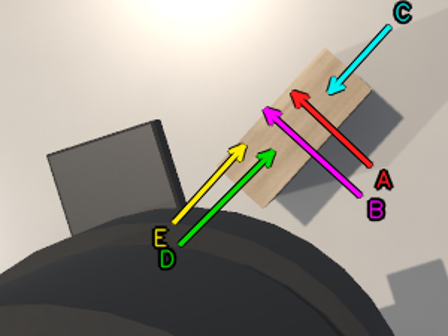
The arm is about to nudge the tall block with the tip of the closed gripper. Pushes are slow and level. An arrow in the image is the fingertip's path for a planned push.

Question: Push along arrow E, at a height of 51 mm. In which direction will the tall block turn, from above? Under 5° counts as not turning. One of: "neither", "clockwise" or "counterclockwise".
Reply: clockwise
